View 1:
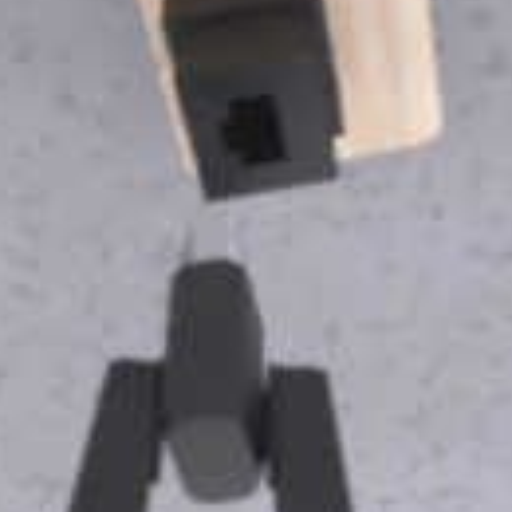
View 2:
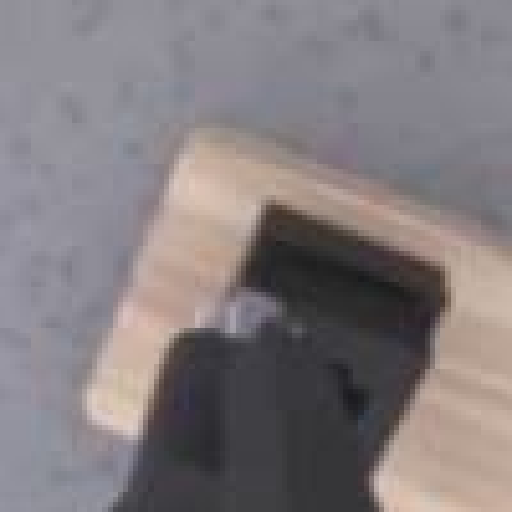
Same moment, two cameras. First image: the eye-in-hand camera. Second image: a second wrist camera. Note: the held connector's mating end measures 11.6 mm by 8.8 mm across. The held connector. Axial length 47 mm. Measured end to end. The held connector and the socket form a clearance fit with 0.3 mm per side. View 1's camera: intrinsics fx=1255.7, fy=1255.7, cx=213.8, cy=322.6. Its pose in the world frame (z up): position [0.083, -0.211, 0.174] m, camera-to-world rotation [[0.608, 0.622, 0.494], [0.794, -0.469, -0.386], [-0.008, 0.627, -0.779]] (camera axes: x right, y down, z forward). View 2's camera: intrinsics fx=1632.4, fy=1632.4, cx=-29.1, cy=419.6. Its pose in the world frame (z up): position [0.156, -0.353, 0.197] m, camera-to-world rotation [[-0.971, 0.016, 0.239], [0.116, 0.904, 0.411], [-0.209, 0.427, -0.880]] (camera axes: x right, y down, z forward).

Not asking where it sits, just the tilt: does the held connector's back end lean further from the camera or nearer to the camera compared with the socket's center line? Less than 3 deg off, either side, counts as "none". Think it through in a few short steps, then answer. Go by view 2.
If it were straight, the held connector would be seen about 23° from end-on
It's seen about 22° from end-on
Its back end leans 23 - 22 = 1° nearer to the camera, so its tip points further from the camera
So: none
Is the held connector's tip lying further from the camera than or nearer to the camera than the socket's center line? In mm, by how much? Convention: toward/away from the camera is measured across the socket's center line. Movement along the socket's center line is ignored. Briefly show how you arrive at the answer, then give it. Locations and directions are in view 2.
View 2: tip at (243, 334), socket at (313, 399)
View 1: tip at (218, 244), socket at (258, 131)
Let g be the gap along the axis, d the offset away from view 2's camera, and s the offset to the right in view 2
s ≈ -9.2 mm
In view 2 it looks -7.2 mm out along the axis: 0.42 g + 0.91 d + 0.05 s = -7.2
In view 1 it looks 16.8 mm out along the axis: 0.5 g - 0.39 d - 0.77 s = 16.8
Solving: g = 10.0 mm, d = -12.0 mm
So: 12.0 mm nearer
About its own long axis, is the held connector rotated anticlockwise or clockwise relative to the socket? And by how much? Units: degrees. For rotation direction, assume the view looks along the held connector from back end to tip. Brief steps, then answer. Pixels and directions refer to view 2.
Across its tip, its midline runs from (196, 317) to (289, 350)
Matched to the socket, that would run from (197, 316) to (289, 352)
So it's rolled about 2° anticlockwise
So: 2 deg anticlockwise
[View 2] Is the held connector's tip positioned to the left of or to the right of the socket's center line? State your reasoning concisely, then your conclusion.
Tip at (243, 334), socket at (313, 399)
Gap along the axis ≈ 10.1 mm
Pushed straight in, it lands at (248, 303)
Its miss has a component of 75.0 px to the left
Scale that way ≈ 8.18 px/mm
Offset = 75.0 / 8.18 = 9.2 mm
So: left
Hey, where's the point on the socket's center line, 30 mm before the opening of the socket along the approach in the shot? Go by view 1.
(262, 245)
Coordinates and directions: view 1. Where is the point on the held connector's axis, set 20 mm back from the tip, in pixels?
(216, 326)
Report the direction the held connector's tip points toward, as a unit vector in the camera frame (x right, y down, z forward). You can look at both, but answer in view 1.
[0.01, -0.63, 0.78]
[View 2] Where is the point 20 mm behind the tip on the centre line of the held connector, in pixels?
(232, 404)
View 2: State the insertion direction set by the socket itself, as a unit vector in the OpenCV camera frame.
[0.21, -0.43, 0.88]
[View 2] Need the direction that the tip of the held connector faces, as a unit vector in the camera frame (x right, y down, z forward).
[0.21, -0.42, 0.88]
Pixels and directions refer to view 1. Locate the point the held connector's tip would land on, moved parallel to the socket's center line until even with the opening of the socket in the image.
(218, 207)
